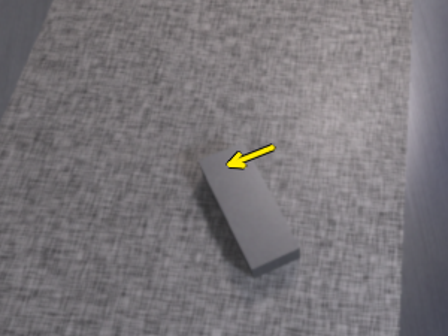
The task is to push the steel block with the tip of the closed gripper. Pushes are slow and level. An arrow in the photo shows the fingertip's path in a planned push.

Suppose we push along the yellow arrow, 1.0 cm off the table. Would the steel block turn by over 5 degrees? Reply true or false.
true
